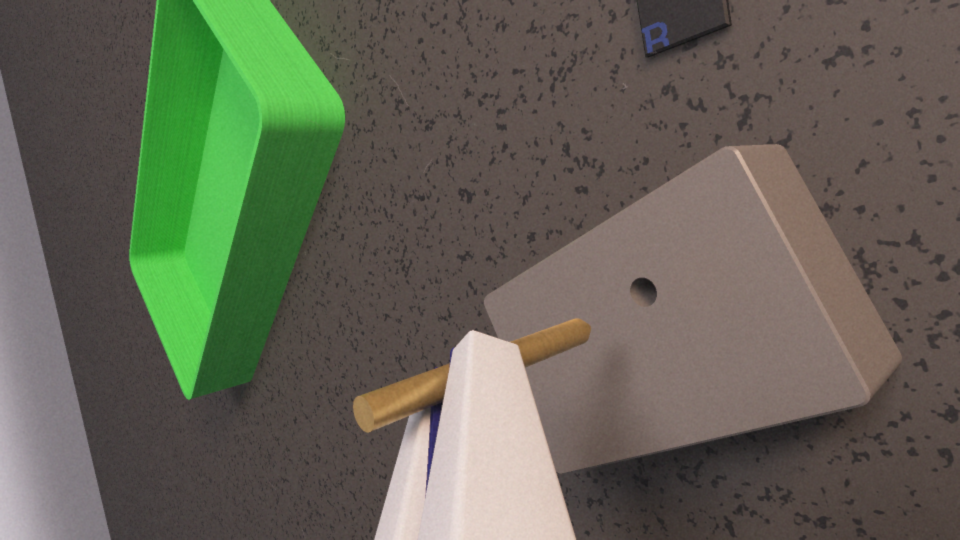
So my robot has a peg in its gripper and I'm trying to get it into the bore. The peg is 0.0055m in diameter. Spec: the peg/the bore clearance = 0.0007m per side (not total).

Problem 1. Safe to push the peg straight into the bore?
Not yet. Shift the peg 3.1 mm up in the image and 3.6 mm towards the camera. Then guide it straight in.
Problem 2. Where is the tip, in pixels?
(588, 327)
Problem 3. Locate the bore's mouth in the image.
(643, 292)
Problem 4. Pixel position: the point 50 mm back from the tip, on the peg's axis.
(399, 400)
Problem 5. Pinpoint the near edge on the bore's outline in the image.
(655, 287)
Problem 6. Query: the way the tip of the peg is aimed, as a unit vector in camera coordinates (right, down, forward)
[0.71, -0.16, 0.68]
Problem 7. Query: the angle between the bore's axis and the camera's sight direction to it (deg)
33 degrees
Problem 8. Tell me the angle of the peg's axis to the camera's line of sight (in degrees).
39 degrees
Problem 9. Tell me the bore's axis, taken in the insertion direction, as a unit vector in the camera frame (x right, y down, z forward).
[0.71, -0.16, 0.68]
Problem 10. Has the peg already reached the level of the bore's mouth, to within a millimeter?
no
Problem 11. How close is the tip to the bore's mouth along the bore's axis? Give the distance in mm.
19.2 mm
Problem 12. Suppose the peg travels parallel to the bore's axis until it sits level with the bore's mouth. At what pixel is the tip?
(636, 309)
